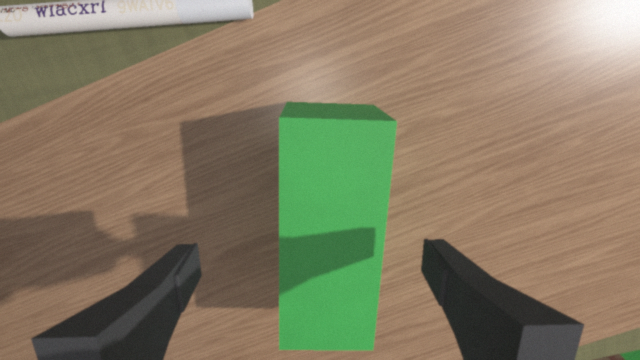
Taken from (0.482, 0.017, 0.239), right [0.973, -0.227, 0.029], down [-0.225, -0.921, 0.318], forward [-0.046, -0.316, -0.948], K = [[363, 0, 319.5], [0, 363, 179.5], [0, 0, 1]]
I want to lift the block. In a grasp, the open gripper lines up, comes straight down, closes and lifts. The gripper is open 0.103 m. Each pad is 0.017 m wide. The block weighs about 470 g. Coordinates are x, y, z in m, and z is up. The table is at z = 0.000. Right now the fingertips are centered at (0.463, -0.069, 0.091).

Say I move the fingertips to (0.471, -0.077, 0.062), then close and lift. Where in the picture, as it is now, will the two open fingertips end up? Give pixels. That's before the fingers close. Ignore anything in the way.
(234, 242) and (422, 238)

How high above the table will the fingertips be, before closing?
0.062 m

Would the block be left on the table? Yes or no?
No

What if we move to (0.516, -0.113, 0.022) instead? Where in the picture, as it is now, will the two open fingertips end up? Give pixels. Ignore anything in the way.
(326, 245) and (477, 242)

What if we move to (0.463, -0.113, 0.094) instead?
(228, 338) and (435, 332)

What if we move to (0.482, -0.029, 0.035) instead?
(237, 140) and (416, 138)

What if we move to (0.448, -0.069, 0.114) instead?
(148, 298) and (403, 292)

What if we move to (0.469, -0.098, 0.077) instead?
(238, 290) and (433, 285)

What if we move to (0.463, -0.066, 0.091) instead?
(198, 253) and (421, 249)

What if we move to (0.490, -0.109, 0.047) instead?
(285, 268) and (452, 264)
